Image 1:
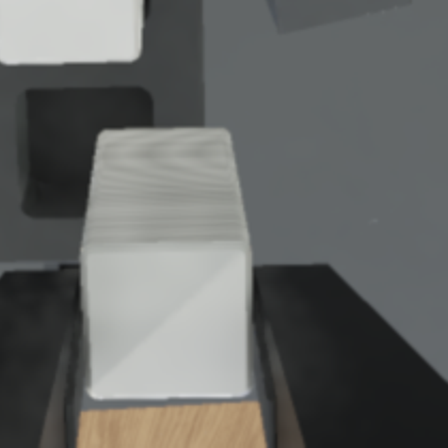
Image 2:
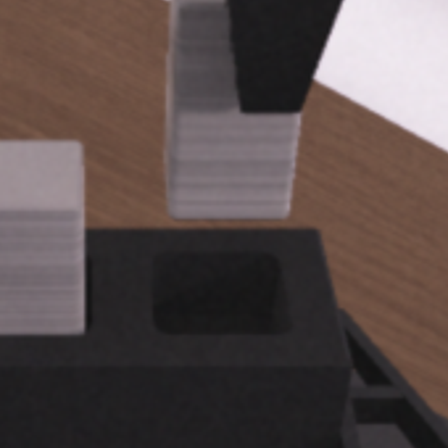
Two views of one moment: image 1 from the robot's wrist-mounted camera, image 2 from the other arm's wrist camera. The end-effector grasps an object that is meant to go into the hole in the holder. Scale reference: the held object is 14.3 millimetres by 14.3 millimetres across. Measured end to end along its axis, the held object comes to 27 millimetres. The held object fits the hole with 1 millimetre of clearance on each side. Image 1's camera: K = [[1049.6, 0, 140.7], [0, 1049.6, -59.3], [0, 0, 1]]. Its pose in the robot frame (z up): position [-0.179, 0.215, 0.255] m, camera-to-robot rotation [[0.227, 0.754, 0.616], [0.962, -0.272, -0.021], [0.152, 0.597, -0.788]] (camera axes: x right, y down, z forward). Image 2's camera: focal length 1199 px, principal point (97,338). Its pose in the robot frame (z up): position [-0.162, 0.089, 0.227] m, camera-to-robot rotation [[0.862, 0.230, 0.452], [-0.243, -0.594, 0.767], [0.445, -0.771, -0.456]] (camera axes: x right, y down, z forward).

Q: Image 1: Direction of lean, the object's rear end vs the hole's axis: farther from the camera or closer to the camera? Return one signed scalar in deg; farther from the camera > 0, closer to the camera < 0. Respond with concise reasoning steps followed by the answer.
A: If it were straight, the object would be seen about 24° from end-on
It's seen about 24° from end-on
Its rear end leans 24 - 24 = 0°
Answer: 0
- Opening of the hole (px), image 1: (85,153)
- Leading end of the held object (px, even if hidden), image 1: (165,188)
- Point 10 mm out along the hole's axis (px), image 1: (79,189)
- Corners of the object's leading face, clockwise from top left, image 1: (103,133), (224,130), (226,243), (107,245)
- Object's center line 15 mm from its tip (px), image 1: (166,254)
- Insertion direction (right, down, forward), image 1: [0.01, -0.19, 0.98]
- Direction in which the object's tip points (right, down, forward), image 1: [0.02, -0.19, 0.98]
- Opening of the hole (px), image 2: (218,291)
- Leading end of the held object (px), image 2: (223,189)
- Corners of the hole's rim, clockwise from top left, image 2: (149,252), (278,252), (294,334), (154,334)
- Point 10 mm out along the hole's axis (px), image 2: (224,223)
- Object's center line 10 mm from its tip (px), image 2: (229,117)
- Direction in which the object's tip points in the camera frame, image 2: [0.00, 0.76, 0.65]
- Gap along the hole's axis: 8.7 mm
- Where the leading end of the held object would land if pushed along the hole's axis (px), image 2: (219,246)
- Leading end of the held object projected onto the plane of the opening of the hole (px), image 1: (164,157)
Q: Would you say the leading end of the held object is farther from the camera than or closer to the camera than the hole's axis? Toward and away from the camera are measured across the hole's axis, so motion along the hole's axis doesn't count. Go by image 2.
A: Farther
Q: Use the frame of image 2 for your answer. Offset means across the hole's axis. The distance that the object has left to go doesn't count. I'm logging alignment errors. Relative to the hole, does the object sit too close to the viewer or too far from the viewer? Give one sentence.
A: It sits too far from the viewer.
